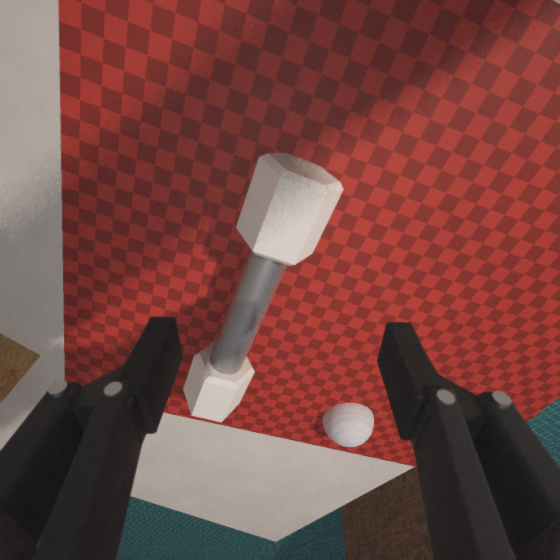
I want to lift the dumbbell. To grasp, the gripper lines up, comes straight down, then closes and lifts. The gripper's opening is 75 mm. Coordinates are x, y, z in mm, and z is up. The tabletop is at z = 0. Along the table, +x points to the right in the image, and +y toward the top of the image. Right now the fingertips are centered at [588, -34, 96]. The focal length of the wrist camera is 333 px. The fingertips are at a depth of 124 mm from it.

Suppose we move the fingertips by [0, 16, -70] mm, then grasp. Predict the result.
It slips out of the fingers as they lift.

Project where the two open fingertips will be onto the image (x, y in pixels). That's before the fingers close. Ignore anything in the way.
[210, 221] and [353, 224]

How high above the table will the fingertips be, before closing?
26 mm

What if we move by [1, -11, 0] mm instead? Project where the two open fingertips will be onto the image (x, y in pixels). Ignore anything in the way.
[187, 358] and [379, 362]

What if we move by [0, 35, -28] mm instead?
[184, 219] and [378, 224]

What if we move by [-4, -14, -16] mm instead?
[186, 336] and [358, 340]

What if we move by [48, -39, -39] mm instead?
[300, 343] and [440, 346]

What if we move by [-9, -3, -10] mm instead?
[166, 325] and [351, 329]

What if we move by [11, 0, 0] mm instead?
[209, 338] and [411, 342]
